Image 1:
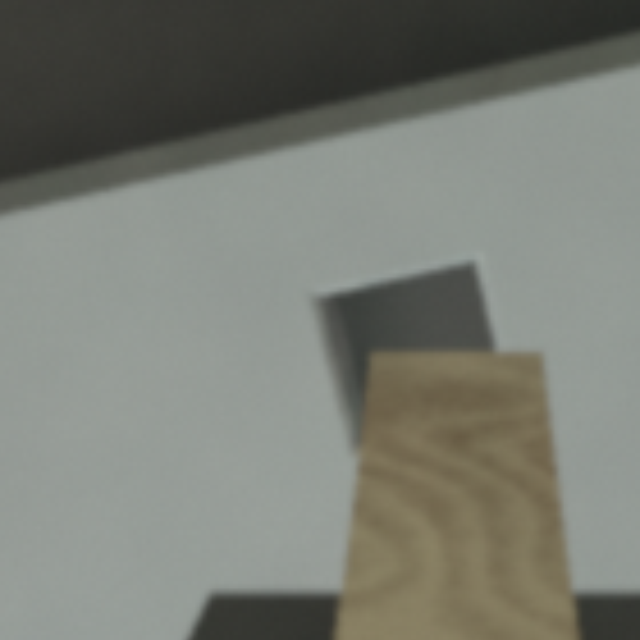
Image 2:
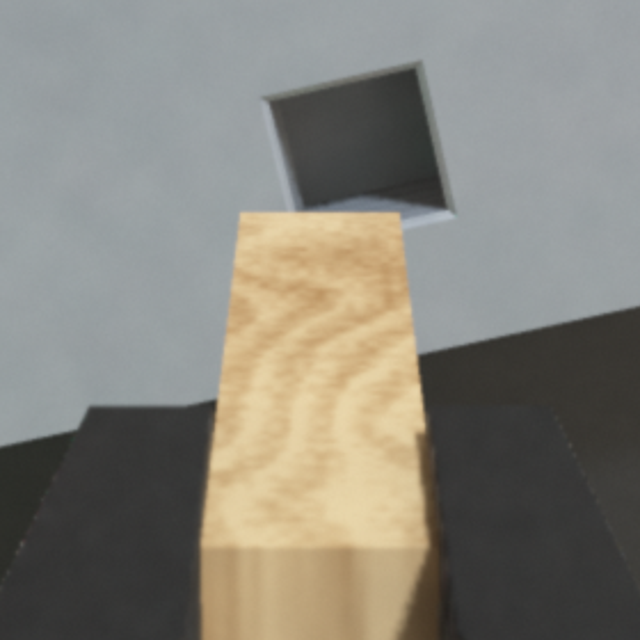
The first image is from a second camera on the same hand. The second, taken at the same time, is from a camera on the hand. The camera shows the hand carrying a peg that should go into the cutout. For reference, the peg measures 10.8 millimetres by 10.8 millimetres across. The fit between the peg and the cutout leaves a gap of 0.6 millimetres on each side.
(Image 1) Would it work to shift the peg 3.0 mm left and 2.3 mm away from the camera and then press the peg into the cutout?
No. Turn the peg 13 deg counterclockwise, as seen from its tail end. Then make that move, and push it straight in.
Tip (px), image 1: (457,433)
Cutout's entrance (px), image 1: (415,356)
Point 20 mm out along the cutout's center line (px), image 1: (411,435)
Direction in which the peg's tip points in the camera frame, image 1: [0.00, -0.34, 0.94]
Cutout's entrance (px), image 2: (358,158)
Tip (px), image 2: (319,288)
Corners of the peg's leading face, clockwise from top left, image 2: (240,212), (399,212), (397,362), (242,362)
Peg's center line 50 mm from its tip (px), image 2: (319,608)
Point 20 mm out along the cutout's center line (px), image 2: (363,229)
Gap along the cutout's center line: 26.8 mm
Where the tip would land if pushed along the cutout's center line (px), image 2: (319,185)
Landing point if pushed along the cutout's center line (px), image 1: (457,327)
